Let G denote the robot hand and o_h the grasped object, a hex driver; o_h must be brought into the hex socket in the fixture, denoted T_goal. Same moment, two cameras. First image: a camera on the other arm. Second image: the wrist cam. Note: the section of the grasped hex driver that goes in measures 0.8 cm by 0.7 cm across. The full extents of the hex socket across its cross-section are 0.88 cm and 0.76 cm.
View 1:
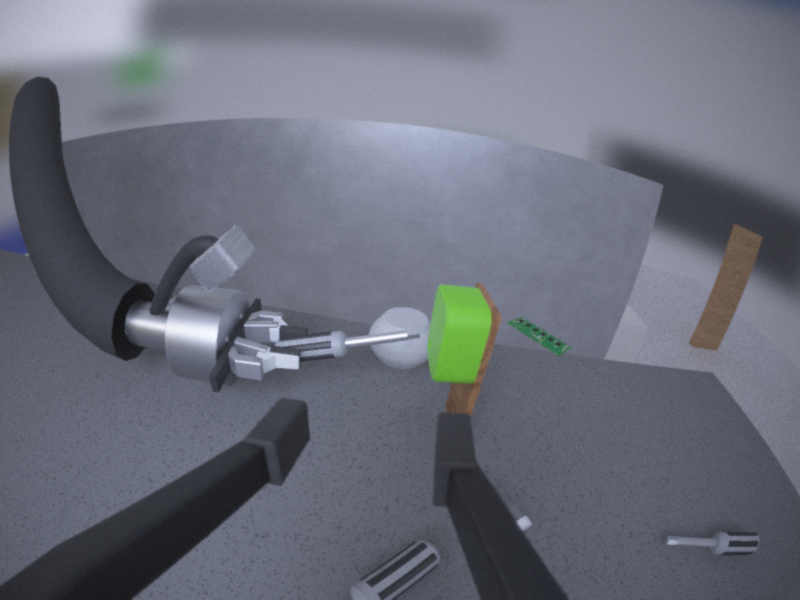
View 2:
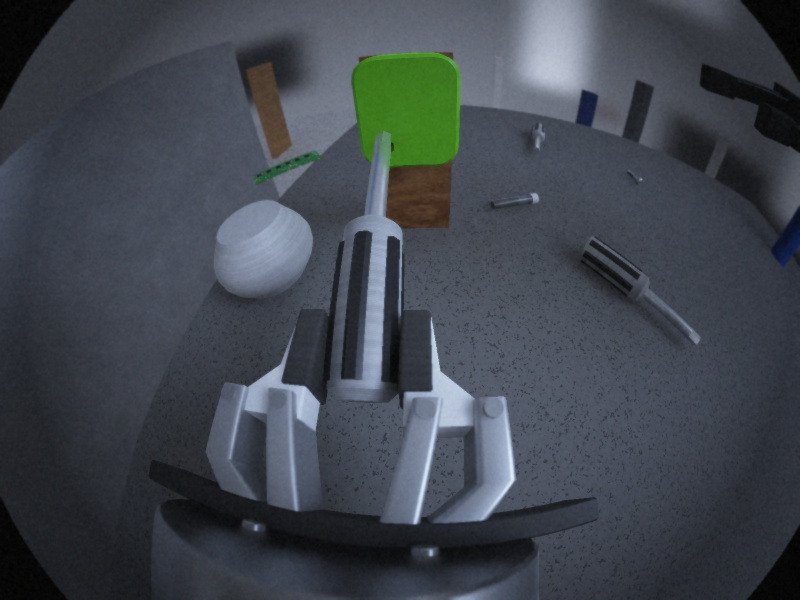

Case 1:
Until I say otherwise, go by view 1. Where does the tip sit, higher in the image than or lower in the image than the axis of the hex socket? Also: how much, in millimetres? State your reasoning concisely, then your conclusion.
Tip at (419, 333), hex socket at (429, 344)
Gap along the axis ≈ 9.5 mm
Pushed straight in, it lands at (431, 334)
Its miss has a component of 10.0 px up in the image
Scale that way ≈ 1.27 px/mm
Offset = 10.0 / 1.27 = 7.9 mm
Final answer: higher, 7.9 mm

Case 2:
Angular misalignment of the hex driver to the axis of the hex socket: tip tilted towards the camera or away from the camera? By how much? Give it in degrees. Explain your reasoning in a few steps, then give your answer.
If it were straight, the hex driver would be seen about 81° from end-on
It's seen about 89° from end-on
Its rear end leans 89 - 81 = 8° away from the camera, so its tip points towards the camera
Final answer: towards, 8 deg

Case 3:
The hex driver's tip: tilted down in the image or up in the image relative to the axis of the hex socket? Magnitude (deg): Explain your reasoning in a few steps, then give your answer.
Tip at (419, 333)
50 mm back along its center line: (356, 341)
If it were straight, that would be at (355, 327)
The difference has a component of 13.7 px down in the image
At about 1.28 px/mm, that's 13.7 / 1.28 = 10.7 mm
Its rear end leans asin(10.7 / 50) = 12° that way, so its tip points up in the image
Final answer: up, 12 deg

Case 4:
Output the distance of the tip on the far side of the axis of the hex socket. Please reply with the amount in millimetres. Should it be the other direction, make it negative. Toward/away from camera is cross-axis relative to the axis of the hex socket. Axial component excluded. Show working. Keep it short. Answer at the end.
View 1: tip at (419, 333), hex socket at (429, 344)
View 2: tip at (383, 136), hex socket at (386, 147)
Let g be the gap along the axis, d the offset away from view 1's camera, and s the offset downward in view 1
s ≈ -7.9 mm
In view 1 it looks 8.4 mm out along the axis: 0.98 g + 0.18 d = 8.4
In view 2 it looks -5.0 mm out along the axis: 0.36 g + 0.71 d + 0.6 s = -5.0
Solving: g = 9.5 mm, d = -5.2 mm
Final answer: -5.2
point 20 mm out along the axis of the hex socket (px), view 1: (405, 342)
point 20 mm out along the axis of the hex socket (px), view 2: (383, 161)
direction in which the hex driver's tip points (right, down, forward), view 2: [0.01, -0.92, 0.38]
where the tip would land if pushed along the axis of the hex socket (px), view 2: (385, 131)
